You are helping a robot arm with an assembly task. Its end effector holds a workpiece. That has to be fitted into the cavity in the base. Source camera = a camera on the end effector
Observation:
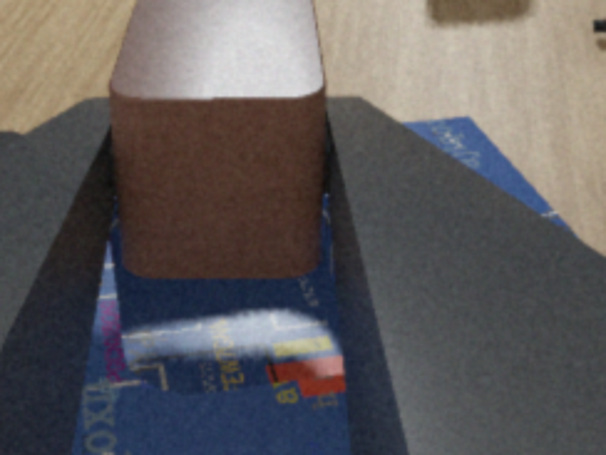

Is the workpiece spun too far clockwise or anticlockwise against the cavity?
clockwise
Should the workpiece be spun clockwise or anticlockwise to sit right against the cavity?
anticlockwise
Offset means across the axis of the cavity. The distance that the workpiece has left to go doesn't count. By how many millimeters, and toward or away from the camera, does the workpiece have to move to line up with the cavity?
6.8 mm toward the camera.
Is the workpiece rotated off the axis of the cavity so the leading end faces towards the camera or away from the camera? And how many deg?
0 deg
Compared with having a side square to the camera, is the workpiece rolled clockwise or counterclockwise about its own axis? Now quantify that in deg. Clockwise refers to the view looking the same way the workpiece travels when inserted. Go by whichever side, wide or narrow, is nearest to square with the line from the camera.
2 deg clockwise
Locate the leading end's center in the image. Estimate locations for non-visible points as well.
(225, 196)
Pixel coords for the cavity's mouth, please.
(237, 264)
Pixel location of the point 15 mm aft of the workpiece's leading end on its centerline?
(222, 82)
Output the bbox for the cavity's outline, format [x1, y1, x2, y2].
[102, 167, 415, 403]
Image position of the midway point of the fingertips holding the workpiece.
(224, 112)
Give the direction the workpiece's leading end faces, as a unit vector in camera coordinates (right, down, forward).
[0.01, 0.89, 0.45]
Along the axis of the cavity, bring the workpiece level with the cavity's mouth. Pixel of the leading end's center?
(226, 232)
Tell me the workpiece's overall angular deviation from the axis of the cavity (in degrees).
0
